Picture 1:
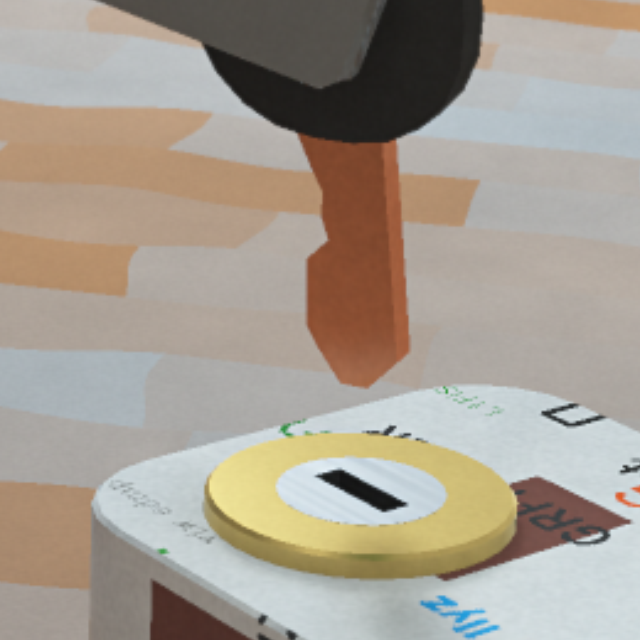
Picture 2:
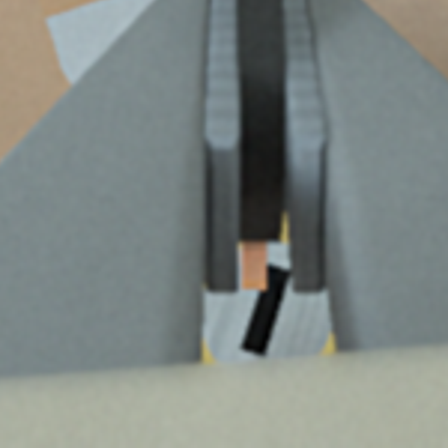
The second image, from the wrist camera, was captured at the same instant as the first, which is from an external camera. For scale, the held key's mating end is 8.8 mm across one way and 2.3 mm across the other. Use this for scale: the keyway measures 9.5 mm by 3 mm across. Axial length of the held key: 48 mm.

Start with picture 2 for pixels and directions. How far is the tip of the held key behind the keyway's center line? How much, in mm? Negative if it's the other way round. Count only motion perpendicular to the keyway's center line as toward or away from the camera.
-0.8
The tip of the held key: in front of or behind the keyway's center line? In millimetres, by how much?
0.8 mm in front
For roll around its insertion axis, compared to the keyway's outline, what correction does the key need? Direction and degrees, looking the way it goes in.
Clockwise 20.6°
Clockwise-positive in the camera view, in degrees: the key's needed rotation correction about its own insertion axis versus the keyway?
20.6°
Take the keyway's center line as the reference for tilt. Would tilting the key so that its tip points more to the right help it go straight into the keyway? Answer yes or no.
yes
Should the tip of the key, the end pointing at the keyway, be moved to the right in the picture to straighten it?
Yes
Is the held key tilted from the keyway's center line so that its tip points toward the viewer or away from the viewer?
away
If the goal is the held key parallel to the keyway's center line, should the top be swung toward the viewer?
no
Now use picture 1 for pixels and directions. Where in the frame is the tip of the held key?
(360, 380)
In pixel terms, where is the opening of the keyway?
(361, 490)
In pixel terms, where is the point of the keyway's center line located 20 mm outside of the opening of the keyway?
(374, 272)
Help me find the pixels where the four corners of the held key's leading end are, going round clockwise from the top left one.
(340, 383), (353, 372), (380, 377), (367, 388)
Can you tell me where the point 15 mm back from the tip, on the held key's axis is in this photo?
(348, 219)
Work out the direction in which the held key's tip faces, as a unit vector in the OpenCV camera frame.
[0.06, 0.88, 0.47]
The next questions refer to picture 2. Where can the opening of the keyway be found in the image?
(266, 308)
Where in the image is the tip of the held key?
(252, 268)
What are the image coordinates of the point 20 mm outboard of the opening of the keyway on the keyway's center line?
(241, 204)
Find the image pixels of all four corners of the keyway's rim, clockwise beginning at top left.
(267, 262), (292, 270), (265, 358), (239, 349)
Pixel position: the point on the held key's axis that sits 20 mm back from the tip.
(255, 162)
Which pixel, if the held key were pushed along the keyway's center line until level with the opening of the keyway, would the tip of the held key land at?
(264, 317)
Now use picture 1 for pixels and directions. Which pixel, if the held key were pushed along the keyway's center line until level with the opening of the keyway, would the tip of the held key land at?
(354, 487)
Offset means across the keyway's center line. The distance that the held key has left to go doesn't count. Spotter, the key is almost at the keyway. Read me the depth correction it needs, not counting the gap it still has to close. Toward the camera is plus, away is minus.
+0.7 mm
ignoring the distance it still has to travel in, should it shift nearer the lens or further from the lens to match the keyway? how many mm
nearer the lens, 0.7 mm
